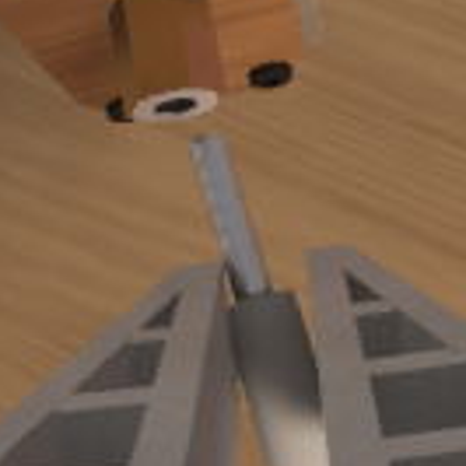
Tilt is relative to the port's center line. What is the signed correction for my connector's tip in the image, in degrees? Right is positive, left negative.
6.4°
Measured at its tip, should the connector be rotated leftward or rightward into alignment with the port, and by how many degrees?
Rightward, 6.4°
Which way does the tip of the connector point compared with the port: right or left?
Left
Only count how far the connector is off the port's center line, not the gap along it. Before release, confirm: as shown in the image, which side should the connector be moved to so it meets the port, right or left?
Left
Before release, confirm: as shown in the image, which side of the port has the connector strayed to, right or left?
Right
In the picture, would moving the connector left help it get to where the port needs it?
Yes
